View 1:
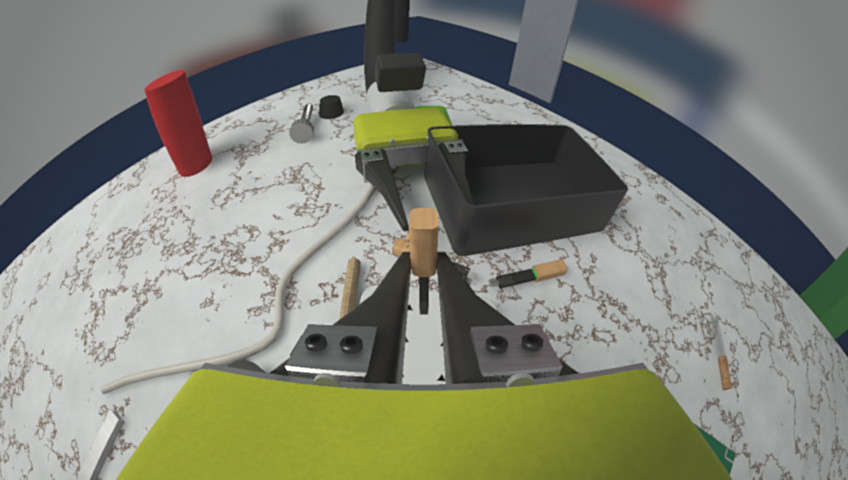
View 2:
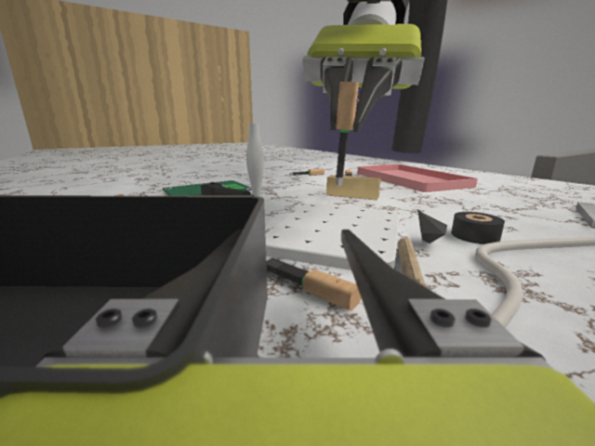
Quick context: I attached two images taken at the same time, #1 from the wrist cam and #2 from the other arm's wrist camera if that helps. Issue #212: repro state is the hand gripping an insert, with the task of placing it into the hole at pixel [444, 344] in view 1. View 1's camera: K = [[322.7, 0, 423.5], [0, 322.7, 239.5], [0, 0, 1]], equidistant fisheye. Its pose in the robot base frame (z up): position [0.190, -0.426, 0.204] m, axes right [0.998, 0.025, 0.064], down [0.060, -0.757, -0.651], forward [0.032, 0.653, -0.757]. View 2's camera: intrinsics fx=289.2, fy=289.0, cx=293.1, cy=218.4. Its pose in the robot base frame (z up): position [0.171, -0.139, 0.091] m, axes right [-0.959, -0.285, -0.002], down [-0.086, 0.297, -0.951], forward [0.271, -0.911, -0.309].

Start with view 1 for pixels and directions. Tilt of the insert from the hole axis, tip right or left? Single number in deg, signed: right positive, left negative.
4

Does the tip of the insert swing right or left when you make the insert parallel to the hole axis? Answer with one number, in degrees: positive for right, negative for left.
-4

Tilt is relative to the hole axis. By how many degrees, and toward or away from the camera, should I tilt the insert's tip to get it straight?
3 degrees, away from the camera.

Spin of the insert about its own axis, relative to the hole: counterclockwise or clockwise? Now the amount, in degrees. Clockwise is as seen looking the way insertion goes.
Hard to tell from this view: probably between 12 deg clockwise and 21 deg counterclockwise. I'd look again from closer, or from another side.

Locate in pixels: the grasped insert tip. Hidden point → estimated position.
(424,313)

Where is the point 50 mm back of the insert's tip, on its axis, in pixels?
(424,248)

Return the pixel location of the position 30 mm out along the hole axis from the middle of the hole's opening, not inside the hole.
(450,323)

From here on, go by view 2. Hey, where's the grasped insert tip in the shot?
(338,184)

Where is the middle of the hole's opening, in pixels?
(317,230)

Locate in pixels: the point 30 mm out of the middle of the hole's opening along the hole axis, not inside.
(318,193)

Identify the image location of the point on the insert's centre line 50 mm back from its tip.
(346,110)

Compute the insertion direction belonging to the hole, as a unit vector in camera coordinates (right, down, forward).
[0.00, 0.95, 0.31]

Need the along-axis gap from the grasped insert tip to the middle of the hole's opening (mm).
37.6 mm

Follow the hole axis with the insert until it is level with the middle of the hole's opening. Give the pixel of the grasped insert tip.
(336,233)

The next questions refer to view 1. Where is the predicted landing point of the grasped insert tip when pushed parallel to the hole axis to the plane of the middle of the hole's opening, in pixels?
(420,340)

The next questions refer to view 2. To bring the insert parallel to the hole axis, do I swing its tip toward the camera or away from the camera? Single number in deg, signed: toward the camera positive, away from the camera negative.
5

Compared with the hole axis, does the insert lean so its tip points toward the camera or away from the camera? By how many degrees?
Away, 5 deg
